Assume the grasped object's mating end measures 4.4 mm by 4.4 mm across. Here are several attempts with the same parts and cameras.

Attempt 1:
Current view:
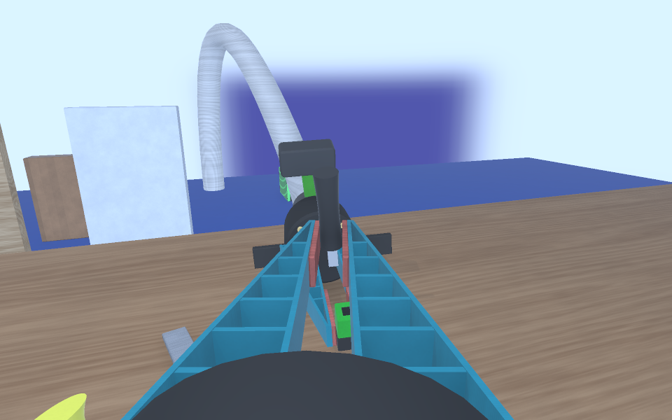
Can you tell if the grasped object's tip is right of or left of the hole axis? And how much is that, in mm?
6 mm left

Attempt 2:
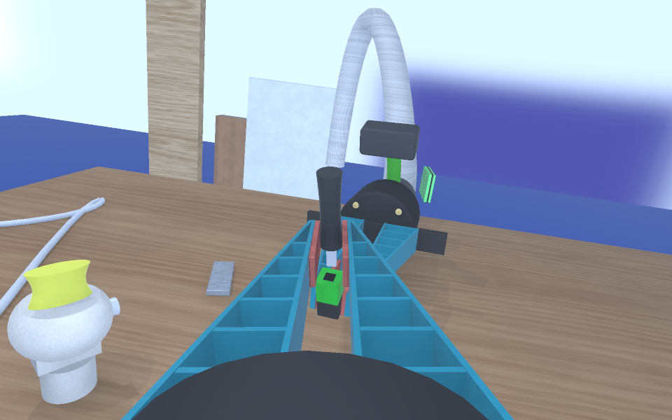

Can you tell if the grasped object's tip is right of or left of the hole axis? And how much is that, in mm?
1 mm right

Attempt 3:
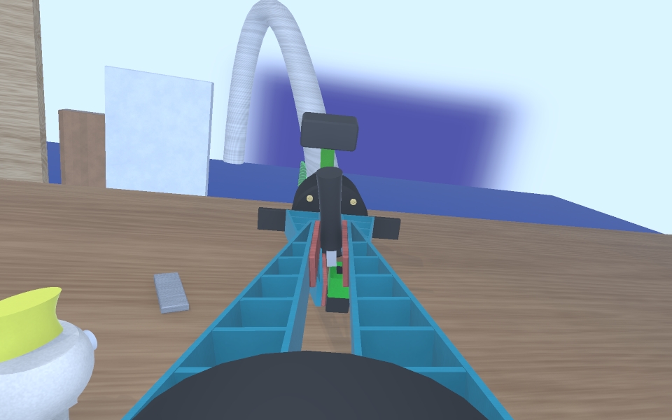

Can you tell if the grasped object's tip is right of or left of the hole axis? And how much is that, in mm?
5 mm left

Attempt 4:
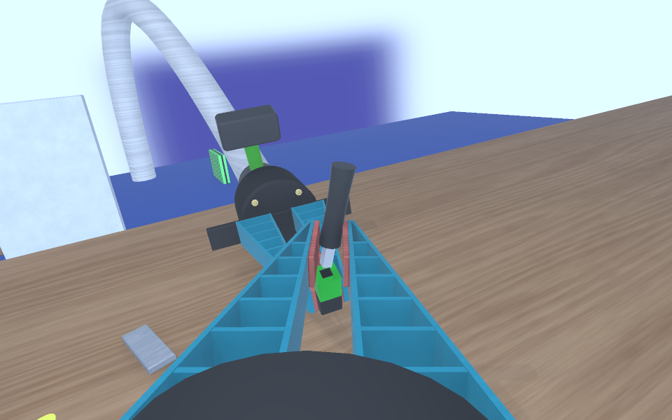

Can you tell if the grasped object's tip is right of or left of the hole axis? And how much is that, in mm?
0 mm

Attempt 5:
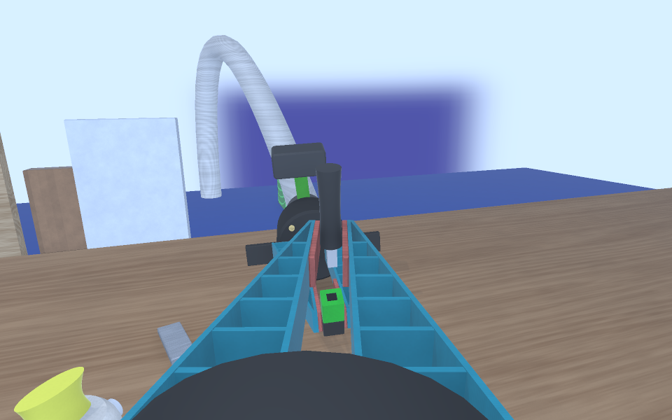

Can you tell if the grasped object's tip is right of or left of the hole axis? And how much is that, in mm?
1 mm right

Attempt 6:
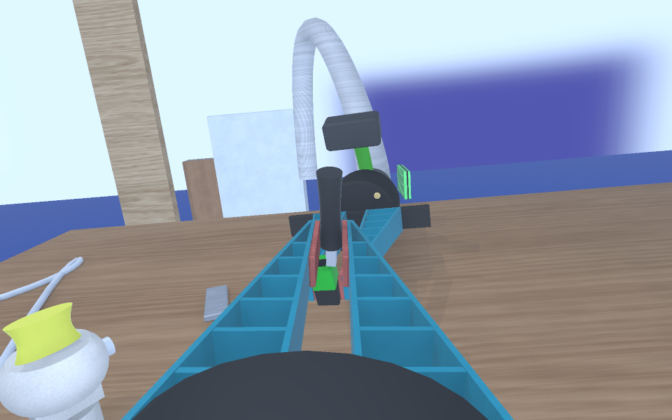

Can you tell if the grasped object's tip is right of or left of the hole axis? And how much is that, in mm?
5 mm right

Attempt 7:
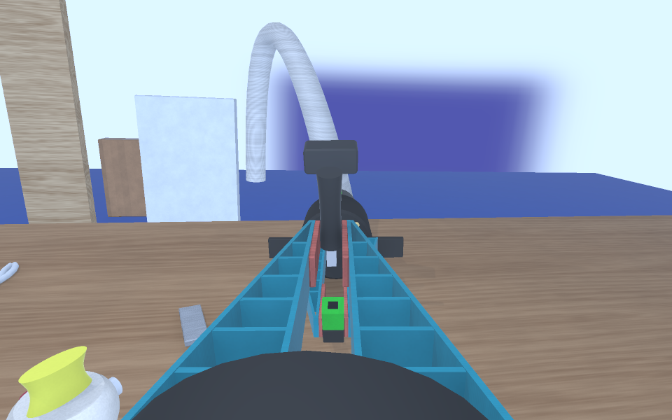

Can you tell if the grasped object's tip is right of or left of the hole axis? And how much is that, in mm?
0 mm

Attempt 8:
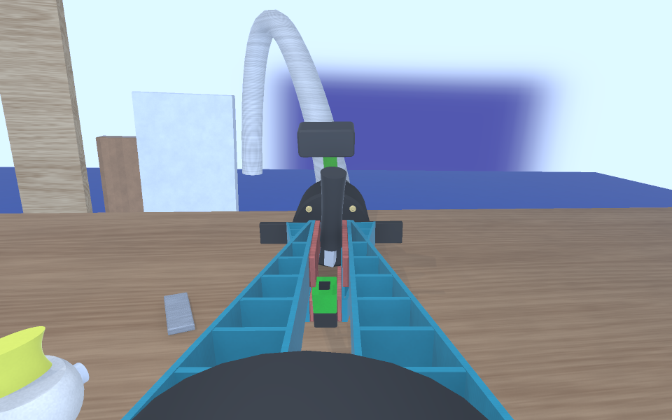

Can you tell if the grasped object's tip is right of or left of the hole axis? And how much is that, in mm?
3 mm right
